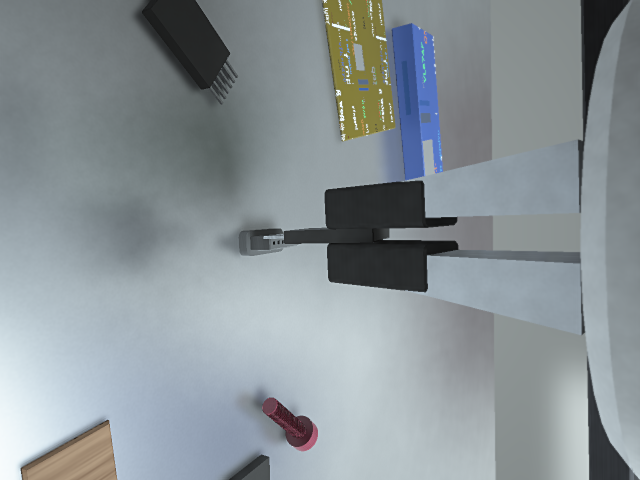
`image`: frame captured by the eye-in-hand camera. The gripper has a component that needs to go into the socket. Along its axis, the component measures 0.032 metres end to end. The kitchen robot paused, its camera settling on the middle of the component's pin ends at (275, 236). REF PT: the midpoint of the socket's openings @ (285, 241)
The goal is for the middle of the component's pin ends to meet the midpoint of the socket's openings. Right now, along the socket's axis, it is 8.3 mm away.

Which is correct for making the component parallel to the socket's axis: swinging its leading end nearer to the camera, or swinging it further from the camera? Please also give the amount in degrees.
further, 6°
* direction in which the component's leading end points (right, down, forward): [-0.91, 0.02, 0.41]
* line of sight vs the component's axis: 60°
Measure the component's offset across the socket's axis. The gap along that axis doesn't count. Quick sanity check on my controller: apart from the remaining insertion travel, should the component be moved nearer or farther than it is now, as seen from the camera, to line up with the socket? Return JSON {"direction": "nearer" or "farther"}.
{"direction": "farther"}
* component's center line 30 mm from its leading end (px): (374, 233)
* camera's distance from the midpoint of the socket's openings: 14.2 cm
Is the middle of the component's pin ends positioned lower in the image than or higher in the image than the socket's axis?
higher
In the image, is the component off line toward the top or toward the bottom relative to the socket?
Toward the top
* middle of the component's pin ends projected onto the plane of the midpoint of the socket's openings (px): (252, 236)
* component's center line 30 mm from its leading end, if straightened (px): (370, 234)
